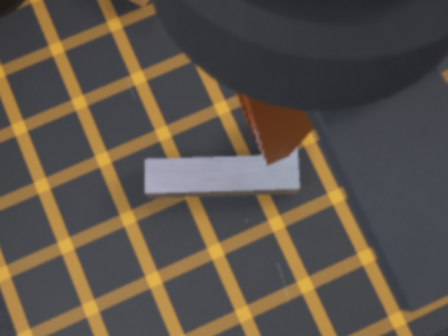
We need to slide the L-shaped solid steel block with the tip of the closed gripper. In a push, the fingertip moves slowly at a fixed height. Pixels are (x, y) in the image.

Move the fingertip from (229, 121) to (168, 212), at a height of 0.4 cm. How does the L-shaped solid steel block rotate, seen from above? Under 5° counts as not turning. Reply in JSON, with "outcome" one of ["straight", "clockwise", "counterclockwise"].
{"outcome": "counterclockwise"}
